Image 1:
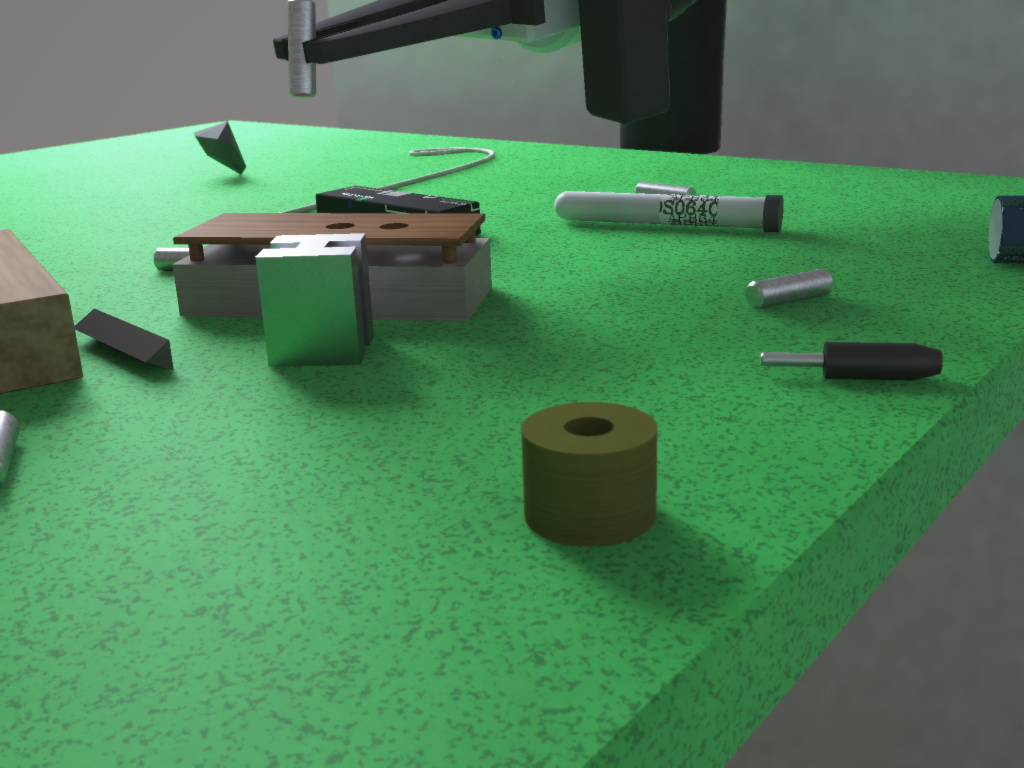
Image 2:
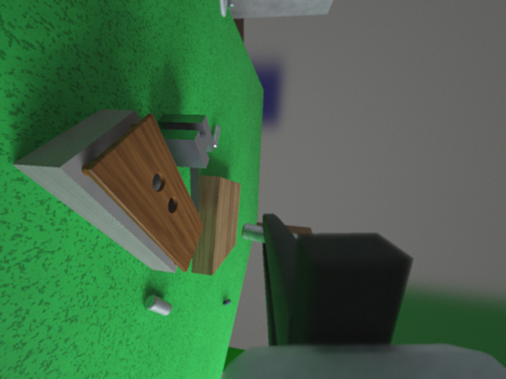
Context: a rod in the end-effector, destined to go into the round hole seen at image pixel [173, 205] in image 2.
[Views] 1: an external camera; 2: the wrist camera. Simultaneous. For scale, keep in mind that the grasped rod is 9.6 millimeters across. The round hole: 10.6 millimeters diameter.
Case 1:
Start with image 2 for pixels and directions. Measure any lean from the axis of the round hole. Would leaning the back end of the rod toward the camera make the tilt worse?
Yes
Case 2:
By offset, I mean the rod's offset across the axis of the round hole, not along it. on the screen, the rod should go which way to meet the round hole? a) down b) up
b
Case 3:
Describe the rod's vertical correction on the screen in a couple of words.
Move it up
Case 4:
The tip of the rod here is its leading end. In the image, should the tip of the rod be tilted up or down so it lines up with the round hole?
down
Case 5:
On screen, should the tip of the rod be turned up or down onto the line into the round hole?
down
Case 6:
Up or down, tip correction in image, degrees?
Down 7°
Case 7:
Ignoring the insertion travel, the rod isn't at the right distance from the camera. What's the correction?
Bring it closer to the camera.
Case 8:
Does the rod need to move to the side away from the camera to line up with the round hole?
No
